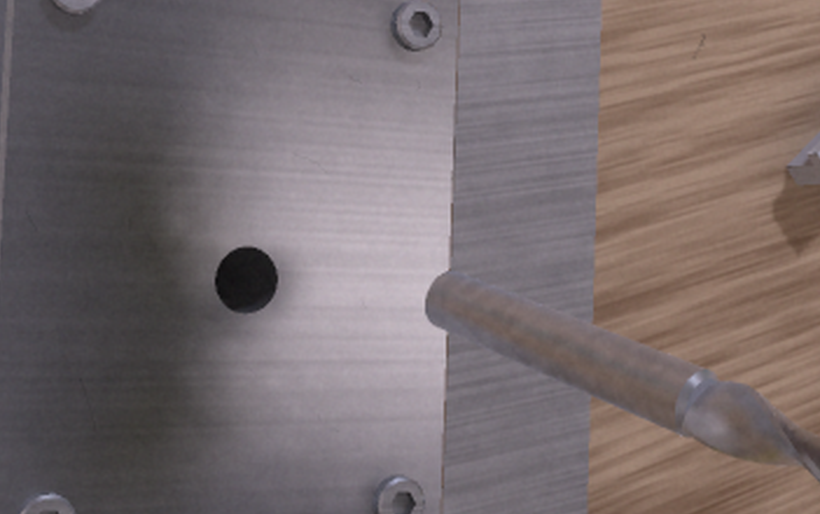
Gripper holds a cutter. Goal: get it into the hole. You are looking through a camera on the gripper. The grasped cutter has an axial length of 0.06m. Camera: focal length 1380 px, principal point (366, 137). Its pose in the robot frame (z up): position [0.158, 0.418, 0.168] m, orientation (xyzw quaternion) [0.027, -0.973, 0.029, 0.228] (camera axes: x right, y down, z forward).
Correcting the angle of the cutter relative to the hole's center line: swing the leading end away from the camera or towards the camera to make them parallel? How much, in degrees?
away, 14°
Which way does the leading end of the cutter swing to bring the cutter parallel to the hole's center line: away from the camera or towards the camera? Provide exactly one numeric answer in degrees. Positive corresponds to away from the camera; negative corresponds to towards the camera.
14
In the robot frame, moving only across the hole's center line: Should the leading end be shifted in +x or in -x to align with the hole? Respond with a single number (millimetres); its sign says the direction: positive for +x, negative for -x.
10.3
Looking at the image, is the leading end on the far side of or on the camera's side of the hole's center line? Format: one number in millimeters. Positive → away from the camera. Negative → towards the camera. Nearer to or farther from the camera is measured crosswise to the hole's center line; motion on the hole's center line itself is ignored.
10.3
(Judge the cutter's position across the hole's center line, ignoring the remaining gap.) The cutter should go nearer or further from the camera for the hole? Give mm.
Nearer, 10.3 mm.
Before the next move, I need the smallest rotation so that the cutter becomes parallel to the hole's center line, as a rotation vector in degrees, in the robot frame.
[12, 13, 0]
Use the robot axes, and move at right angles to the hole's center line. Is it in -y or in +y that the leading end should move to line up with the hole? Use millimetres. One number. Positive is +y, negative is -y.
-0.3
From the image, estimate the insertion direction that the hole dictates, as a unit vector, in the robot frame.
[0.00, 0.00, -1.00]
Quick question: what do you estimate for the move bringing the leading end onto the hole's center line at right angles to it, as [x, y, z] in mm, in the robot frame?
[10.3, -0.3, 0.0]
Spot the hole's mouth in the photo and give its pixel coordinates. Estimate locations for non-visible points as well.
(246, 280)
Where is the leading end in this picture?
(443, 297)
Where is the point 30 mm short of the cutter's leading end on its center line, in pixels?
(740, 421)
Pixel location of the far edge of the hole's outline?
(277, 283)
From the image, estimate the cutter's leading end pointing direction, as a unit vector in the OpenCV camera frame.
[-0.61, -0.18, 0.77]
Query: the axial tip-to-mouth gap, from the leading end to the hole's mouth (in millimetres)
18.4 mm
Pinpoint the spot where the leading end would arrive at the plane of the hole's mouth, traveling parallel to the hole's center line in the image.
(347, 285)
